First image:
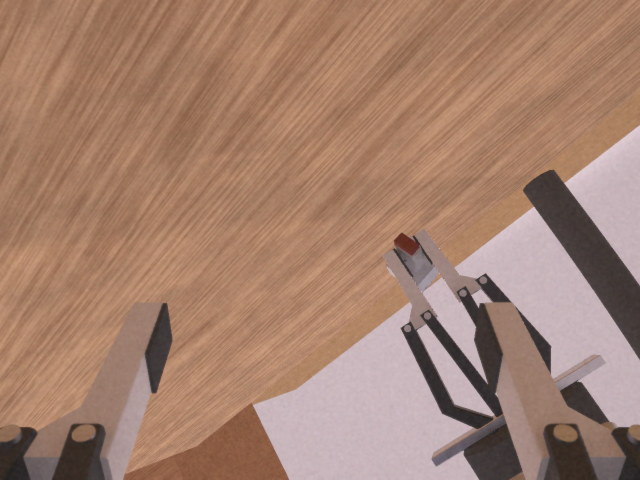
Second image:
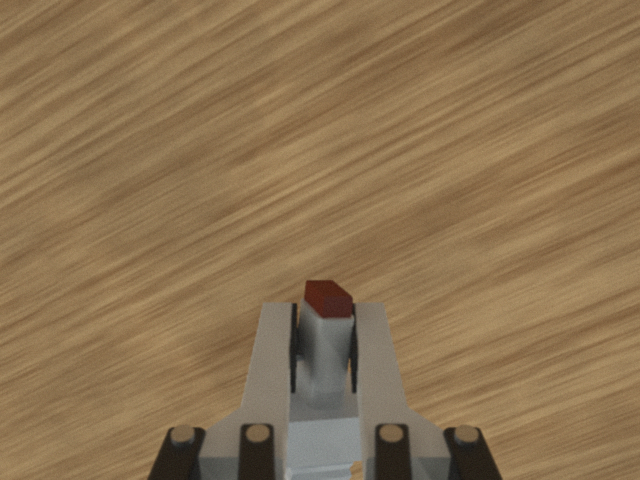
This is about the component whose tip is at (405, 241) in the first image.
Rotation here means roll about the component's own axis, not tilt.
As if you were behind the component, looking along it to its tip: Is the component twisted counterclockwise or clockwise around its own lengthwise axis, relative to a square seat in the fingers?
Clockwise
